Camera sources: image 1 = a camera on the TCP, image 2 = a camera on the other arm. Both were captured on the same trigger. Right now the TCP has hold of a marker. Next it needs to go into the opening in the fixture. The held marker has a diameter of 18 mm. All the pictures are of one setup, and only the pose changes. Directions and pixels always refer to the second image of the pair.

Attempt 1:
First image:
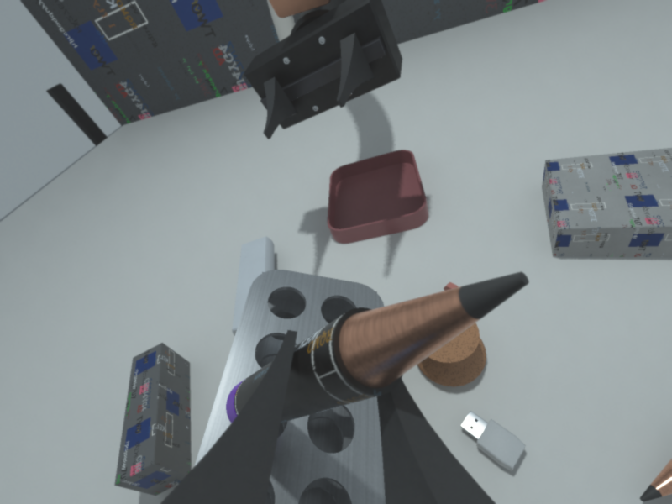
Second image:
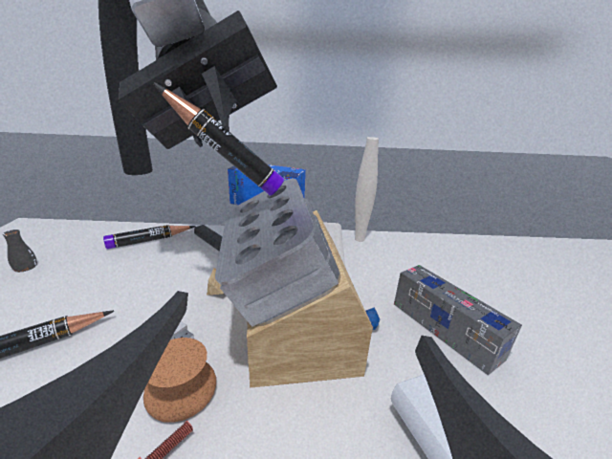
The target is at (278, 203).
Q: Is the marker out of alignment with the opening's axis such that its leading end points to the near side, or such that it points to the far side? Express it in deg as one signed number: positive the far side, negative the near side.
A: -9.4

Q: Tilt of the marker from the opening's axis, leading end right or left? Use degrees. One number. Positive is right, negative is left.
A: +19.2
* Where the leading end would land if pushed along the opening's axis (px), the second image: (284, 200)
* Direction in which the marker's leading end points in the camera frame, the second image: [0.74, 0.61, 0.30]

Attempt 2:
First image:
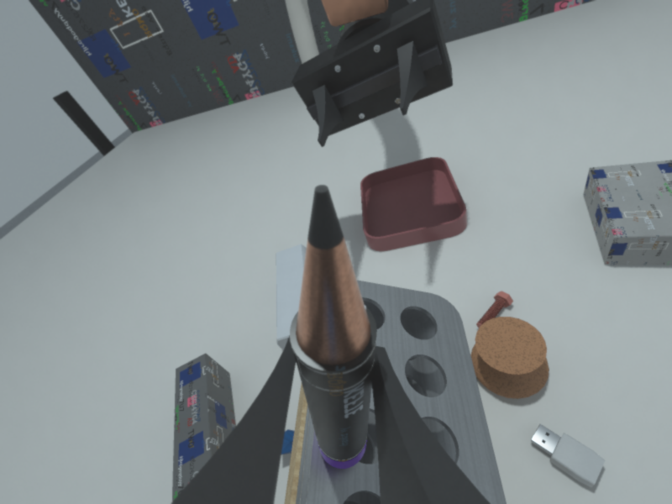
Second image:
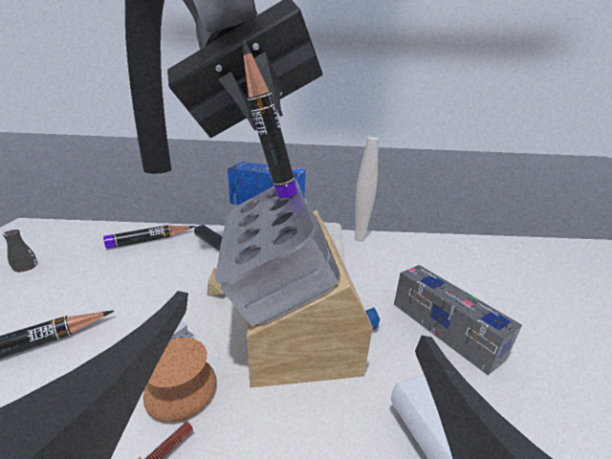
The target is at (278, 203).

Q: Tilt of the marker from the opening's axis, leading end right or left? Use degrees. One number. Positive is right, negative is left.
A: -13.1
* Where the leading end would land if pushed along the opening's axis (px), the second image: (288, 196)
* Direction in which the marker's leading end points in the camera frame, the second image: [0.23, 0.85, 0.47]
